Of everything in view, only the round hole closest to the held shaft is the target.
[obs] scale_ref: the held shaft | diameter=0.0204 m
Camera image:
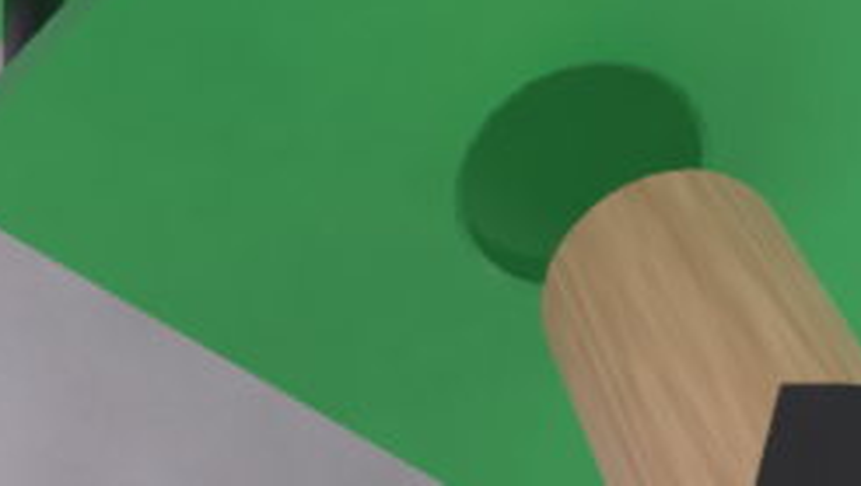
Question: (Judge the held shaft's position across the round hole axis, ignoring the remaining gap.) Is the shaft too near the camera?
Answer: No

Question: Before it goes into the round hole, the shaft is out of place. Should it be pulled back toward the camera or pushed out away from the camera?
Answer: Pulled back

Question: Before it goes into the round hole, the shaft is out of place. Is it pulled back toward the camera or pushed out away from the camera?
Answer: Pushed out

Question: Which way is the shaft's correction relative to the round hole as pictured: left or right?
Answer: Left

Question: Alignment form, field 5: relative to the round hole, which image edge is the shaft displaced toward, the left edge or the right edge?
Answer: Right edge
